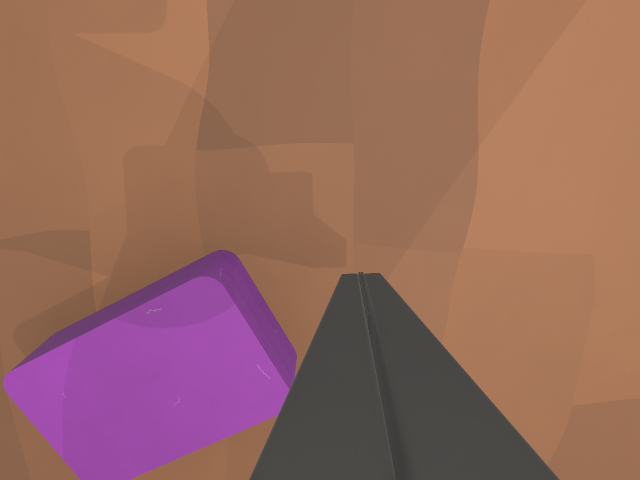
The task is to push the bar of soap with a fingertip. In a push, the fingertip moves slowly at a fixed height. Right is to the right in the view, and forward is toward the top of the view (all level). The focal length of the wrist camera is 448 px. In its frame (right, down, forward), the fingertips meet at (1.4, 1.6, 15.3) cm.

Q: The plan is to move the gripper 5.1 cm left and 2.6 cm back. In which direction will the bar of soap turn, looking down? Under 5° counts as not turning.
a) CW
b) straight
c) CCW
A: b
